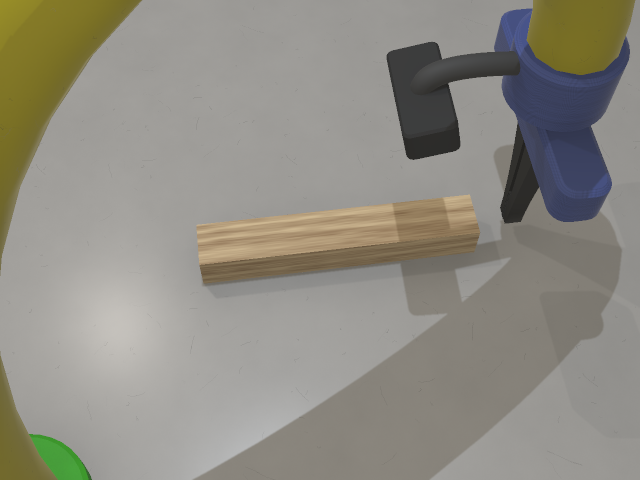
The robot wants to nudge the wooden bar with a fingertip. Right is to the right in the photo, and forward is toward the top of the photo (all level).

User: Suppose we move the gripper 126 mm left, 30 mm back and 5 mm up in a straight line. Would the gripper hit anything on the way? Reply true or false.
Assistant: true
